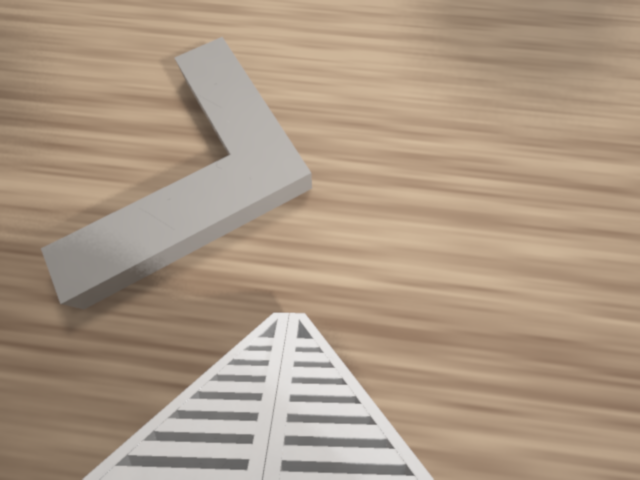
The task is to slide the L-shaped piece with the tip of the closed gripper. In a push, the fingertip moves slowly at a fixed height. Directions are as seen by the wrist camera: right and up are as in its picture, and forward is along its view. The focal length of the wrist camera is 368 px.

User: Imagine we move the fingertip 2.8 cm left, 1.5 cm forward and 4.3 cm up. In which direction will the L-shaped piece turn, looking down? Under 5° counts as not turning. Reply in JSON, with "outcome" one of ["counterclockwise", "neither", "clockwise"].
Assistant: {"outcome": "neither"}

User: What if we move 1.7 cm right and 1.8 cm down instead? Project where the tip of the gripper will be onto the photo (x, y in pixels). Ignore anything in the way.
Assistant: (347, 392)

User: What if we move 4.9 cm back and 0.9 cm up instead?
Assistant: (263, 347)

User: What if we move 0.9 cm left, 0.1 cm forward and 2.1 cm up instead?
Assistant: (257, 256)

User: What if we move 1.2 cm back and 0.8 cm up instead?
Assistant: (286, 309)

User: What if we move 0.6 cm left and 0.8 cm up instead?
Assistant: (268, 300)
